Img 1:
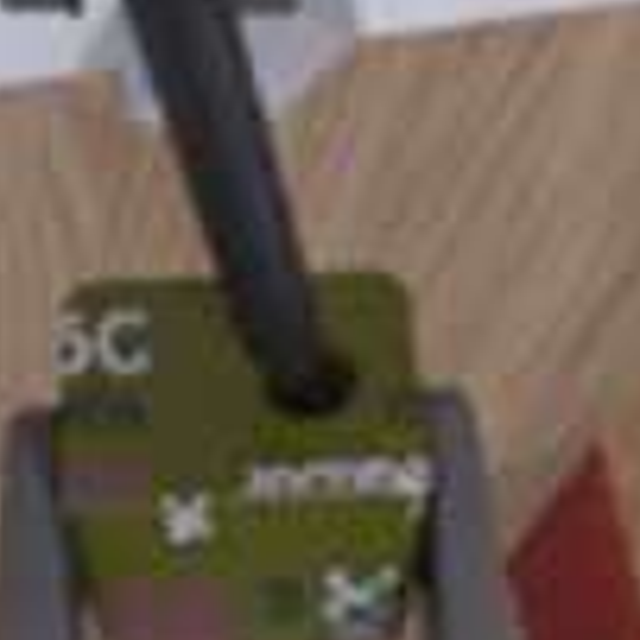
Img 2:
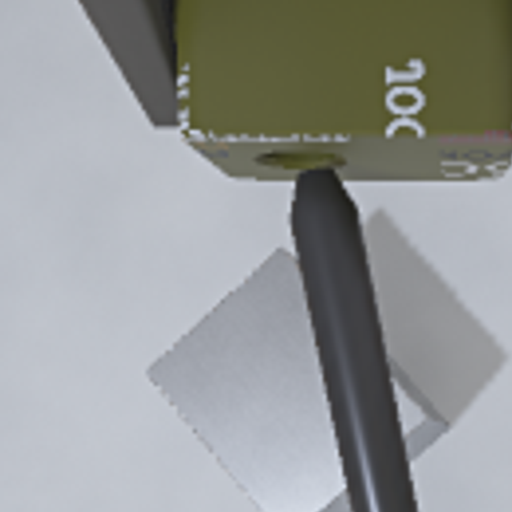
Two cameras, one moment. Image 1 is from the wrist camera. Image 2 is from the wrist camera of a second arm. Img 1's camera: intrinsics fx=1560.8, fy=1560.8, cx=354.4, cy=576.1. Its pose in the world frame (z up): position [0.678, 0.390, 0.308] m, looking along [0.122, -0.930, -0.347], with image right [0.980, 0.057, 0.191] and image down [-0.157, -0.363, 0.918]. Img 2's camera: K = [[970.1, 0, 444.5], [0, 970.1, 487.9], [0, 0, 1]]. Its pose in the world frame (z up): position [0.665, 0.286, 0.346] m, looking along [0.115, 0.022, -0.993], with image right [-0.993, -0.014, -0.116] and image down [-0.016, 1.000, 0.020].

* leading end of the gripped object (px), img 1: [292, 369]
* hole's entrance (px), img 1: [307, 375]
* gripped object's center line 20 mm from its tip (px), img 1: [249, 231]
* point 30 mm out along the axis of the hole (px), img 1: [309, 166]
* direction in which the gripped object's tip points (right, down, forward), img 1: [0.16, 0.50, 0.85]
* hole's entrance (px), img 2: [302, 160]
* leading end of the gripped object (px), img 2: [314, 171]
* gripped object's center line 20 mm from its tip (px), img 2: [349, 339]
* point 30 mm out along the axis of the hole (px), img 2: [307, 416]
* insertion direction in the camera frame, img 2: [0.00, -0.99, -0.14]
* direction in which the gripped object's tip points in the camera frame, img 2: [-0.19, -0.96, -0.20]
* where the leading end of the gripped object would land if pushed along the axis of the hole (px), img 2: [314, 160]
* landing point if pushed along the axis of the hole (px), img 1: [292, 376]
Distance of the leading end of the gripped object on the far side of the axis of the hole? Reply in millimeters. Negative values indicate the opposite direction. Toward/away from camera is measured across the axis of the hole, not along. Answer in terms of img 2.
0
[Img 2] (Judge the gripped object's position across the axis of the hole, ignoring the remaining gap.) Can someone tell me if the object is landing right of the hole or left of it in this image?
It's landing right of it.
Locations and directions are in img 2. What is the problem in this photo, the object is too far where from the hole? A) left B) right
B
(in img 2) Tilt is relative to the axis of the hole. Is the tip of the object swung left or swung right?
It's swung left.
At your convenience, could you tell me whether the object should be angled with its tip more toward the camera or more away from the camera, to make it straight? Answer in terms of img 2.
Away
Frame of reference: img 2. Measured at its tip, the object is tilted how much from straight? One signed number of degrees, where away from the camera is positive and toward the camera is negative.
-2°
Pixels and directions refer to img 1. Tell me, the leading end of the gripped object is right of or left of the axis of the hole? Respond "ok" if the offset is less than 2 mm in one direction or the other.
ok
